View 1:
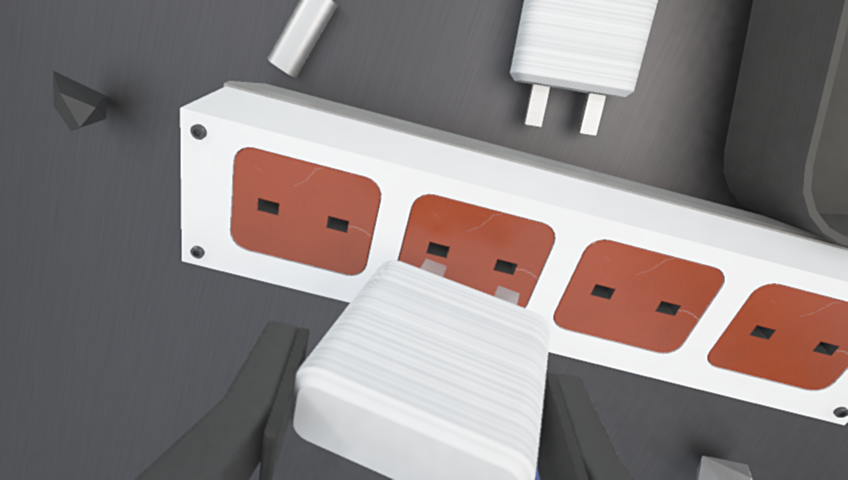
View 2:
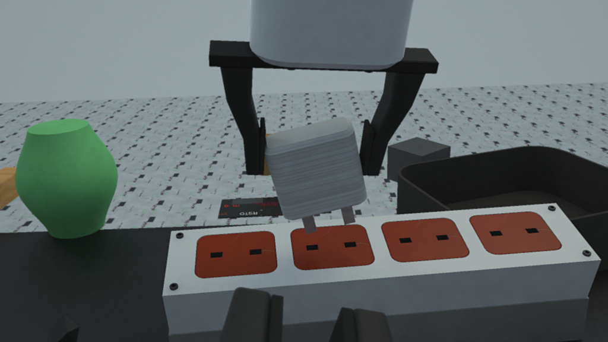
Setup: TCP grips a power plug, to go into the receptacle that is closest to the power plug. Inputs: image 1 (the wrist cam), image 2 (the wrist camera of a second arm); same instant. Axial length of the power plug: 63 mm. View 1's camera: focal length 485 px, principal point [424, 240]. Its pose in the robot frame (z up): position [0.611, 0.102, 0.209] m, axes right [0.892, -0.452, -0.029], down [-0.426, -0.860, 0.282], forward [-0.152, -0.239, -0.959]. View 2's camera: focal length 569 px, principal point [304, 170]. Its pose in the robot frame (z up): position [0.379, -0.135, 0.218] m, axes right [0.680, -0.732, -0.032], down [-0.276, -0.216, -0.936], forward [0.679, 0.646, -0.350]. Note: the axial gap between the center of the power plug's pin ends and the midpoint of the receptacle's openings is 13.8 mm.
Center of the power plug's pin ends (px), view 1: [470, 280]
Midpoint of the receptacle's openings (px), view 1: [471, 258]
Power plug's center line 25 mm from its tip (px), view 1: [450, 330]
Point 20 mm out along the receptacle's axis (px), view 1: [471, 295]
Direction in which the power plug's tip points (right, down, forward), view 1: [0.28, -0.42, 0.86]
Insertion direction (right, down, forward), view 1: [0.08, -0.48, 0.87]
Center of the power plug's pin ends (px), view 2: [330, 226]
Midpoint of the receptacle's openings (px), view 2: [331, 246]
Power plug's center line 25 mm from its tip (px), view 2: [321, 191]
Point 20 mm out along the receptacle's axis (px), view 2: [332, 218]
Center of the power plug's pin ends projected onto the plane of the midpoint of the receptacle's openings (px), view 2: [330, 245]
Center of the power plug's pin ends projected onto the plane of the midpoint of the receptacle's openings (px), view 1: [470, 256]
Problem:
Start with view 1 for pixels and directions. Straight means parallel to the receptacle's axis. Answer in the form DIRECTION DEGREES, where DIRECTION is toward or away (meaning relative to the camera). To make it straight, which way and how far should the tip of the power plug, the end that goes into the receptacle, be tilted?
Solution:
toward 3.5
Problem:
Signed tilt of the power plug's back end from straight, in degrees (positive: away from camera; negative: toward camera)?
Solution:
-3.5°
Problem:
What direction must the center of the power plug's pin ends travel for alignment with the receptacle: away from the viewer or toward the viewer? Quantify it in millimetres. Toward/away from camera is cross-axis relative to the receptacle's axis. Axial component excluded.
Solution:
1 mm away
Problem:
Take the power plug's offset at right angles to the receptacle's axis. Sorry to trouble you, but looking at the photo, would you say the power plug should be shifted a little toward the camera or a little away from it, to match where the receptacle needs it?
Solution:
away
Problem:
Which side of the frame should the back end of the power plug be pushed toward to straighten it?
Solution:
Right
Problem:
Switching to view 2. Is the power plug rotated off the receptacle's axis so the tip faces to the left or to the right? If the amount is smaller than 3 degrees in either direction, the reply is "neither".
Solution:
Right
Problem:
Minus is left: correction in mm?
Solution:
1 mm
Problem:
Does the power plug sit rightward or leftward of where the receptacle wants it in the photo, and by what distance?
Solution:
Leftward, 1 mm
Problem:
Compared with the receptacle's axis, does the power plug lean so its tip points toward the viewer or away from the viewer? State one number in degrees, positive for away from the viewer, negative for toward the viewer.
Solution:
1.9
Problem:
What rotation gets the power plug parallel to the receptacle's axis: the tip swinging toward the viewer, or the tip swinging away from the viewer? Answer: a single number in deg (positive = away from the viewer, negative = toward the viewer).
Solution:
-1.9
